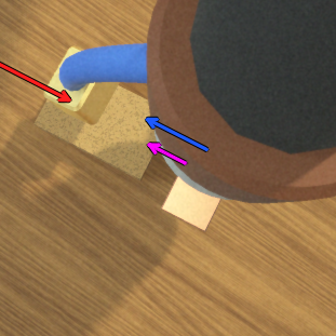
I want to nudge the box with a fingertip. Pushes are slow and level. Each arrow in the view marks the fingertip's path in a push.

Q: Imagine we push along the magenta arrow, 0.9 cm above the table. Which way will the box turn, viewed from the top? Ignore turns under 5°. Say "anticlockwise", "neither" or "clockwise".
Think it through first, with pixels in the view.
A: The push goes from (185, 163) to (149, 144).
In the view, it goes mostly left.
The center of mass is at (105, 121).
The push's line passes through the center of mass.
Pushing left, through the center of mass, slides it with almost no turn.
Answer: neither
